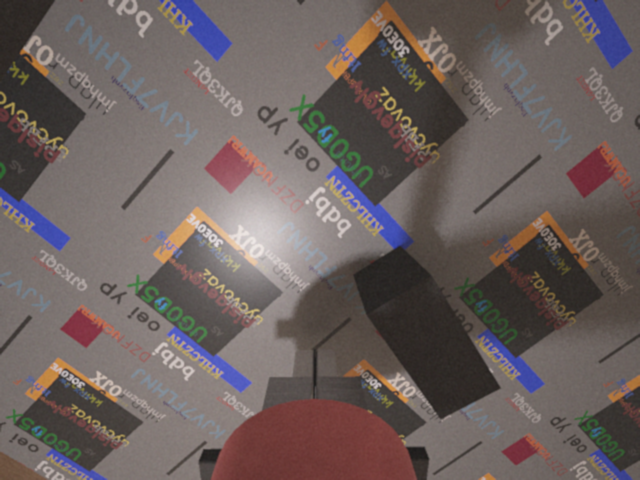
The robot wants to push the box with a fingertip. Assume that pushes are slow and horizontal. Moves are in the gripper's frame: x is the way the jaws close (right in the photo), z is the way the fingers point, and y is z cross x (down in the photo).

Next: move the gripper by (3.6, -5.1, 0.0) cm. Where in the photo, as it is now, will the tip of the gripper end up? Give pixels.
(376, 285)

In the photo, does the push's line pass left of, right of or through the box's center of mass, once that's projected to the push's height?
Left of it

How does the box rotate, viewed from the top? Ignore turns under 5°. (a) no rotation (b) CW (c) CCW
b

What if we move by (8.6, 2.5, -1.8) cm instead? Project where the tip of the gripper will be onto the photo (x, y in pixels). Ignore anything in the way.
(458, 414)
